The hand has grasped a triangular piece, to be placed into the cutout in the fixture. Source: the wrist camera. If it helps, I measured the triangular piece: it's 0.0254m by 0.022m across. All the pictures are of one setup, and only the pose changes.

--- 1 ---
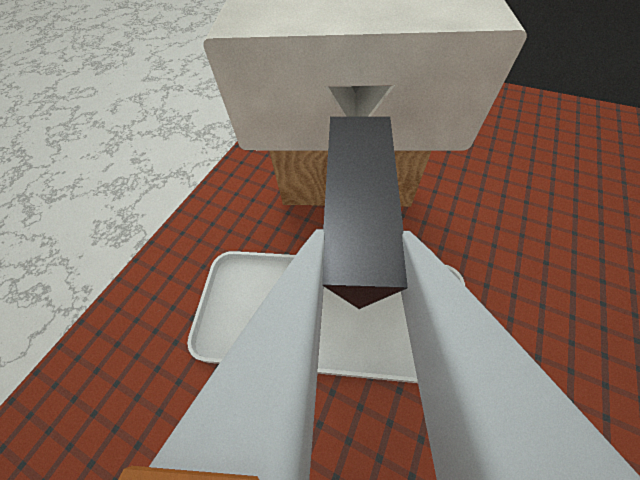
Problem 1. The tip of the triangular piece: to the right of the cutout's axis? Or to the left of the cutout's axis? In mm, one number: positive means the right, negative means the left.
0.0
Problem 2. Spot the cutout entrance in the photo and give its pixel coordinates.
(358, 104)

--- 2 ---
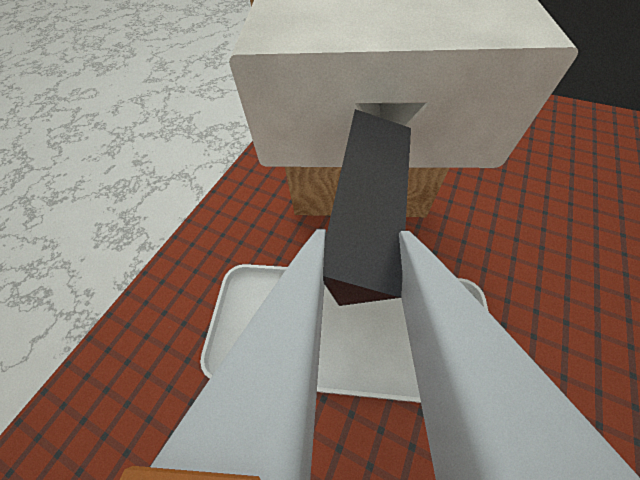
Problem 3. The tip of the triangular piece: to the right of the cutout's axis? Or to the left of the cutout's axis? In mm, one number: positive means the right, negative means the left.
-5.8
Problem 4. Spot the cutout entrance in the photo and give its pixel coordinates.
(388, 121)

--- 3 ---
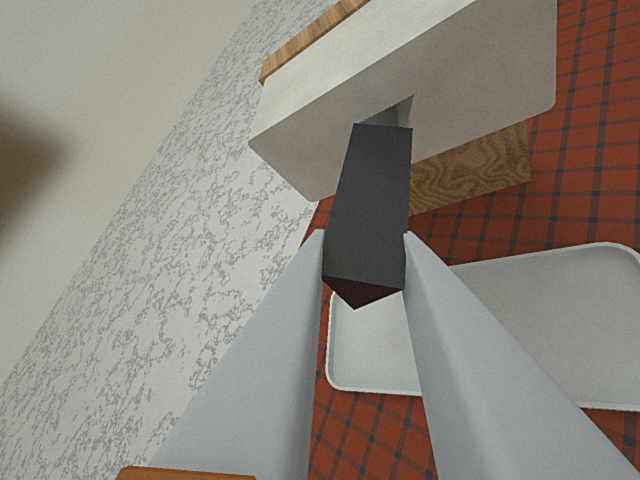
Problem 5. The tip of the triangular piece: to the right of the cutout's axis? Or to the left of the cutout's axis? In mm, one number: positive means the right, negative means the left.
-4.5
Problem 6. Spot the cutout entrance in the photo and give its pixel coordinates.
(389, 126)

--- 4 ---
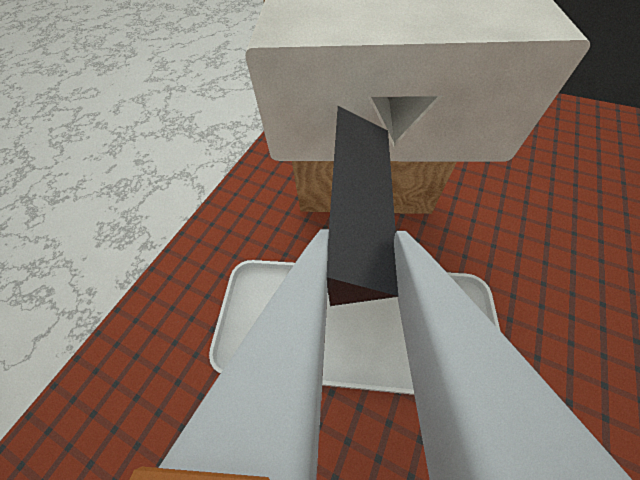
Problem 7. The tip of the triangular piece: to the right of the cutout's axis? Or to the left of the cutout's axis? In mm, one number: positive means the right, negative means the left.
-20.9
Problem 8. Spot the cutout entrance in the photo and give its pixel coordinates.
(400, 115)

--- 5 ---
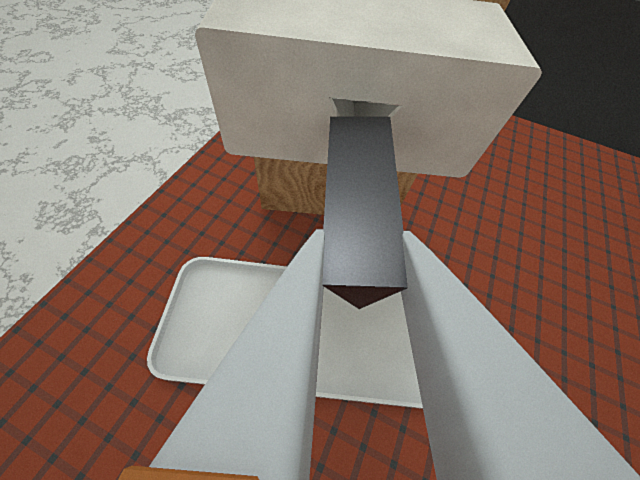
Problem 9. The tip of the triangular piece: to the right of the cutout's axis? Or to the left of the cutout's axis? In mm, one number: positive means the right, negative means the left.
-1.4
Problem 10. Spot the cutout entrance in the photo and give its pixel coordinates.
(361, 120)

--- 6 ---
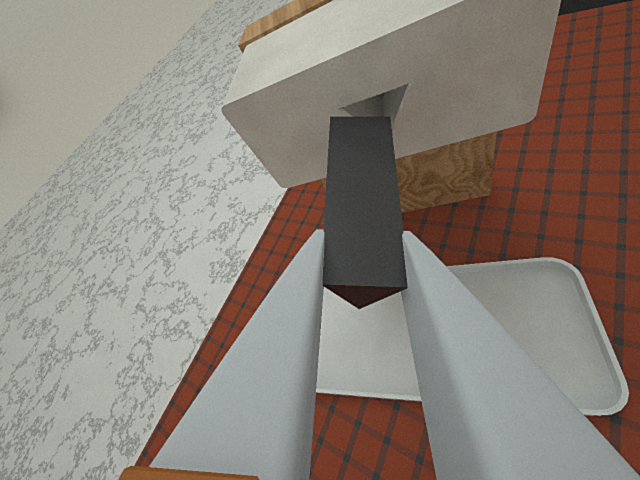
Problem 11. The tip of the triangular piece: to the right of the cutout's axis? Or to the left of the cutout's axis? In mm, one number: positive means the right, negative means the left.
-9.0
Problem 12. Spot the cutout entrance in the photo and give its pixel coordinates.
(378, 114)

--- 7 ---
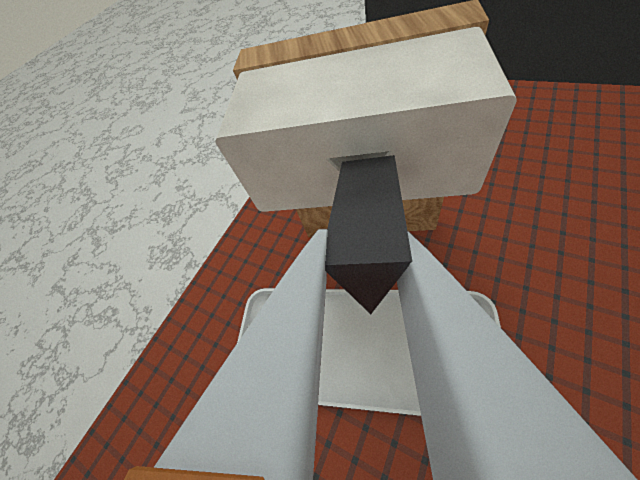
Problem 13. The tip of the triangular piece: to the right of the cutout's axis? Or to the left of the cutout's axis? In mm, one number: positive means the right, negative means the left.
4.8
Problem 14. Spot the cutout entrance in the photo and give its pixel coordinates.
(359, 168)

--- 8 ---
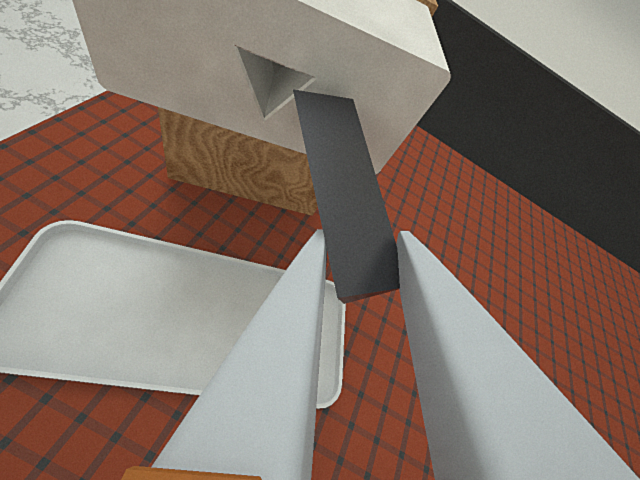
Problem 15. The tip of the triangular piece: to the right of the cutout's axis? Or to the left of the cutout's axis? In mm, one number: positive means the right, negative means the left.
19.6
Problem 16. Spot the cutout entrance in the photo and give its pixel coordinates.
(271, 84)
